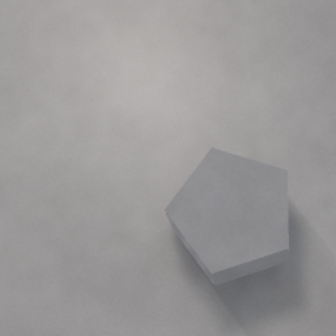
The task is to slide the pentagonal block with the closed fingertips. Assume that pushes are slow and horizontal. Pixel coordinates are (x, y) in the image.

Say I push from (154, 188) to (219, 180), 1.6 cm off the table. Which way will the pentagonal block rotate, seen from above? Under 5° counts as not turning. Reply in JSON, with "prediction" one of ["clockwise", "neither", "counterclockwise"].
{"prediction": "clockwise"}
